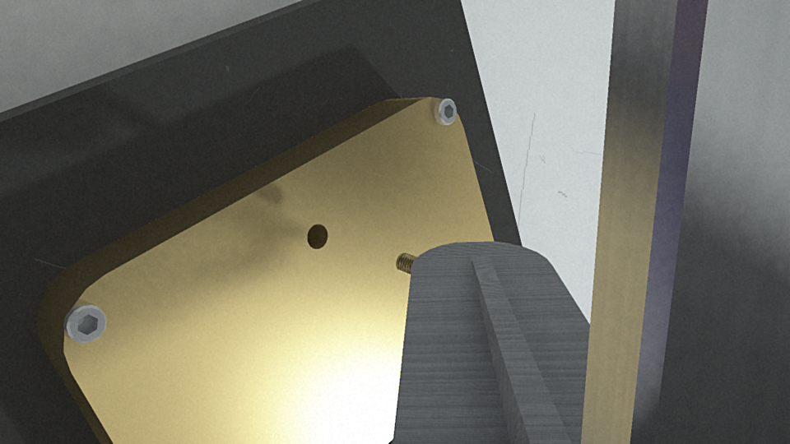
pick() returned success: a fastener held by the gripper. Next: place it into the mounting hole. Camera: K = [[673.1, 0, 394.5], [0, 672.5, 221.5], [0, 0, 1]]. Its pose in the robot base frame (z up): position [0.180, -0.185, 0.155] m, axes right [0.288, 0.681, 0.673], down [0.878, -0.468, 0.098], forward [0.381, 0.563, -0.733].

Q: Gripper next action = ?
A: Tilt the fastener's tail end 7 degrees up in the image and 3 degrees closer to the camera, pivoting on its leading end. Move the fastener 2 mm up in the image and 9 mm closer to the camera. Then slide it straight in.
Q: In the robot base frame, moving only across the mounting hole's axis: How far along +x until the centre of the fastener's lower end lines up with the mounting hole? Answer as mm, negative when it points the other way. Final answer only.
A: -7
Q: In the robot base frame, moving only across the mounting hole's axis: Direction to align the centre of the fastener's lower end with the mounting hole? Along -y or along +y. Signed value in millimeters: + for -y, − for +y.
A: 6
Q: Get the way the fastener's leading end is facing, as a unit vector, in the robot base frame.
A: [-0.14, 0.03, -0.99]
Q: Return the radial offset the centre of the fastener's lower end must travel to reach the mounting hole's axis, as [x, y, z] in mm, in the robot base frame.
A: [-6.6, -5.7, 0.0]
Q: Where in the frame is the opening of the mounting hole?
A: [317, 236]
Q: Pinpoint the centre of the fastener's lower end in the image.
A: [402, 261]
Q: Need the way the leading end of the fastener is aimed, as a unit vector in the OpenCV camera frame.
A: [-0.68, -0.23, 0.69]
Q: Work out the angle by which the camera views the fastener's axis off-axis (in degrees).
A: 48
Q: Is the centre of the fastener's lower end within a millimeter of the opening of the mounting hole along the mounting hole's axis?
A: no
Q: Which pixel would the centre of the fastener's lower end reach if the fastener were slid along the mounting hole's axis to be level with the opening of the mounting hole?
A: [346, 250]
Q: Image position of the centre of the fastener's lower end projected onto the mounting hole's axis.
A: [372, 247]
